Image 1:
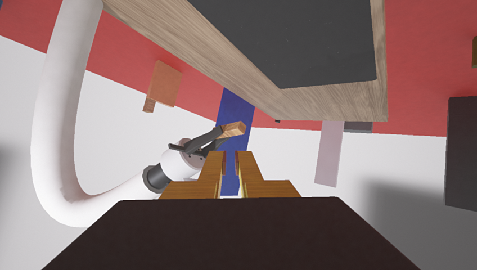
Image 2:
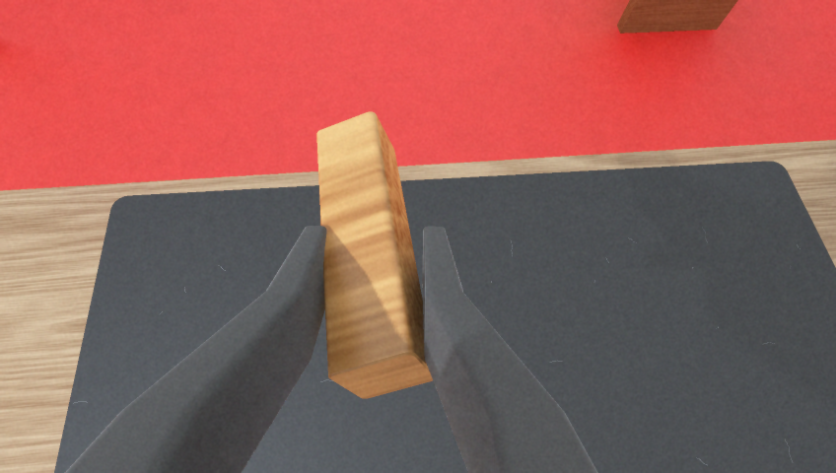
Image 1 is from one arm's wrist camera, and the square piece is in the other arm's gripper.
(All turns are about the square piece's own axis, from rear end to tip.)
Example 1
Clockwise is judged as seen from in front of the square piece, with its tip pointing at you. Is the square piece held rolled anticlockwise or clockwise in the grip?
clockwise
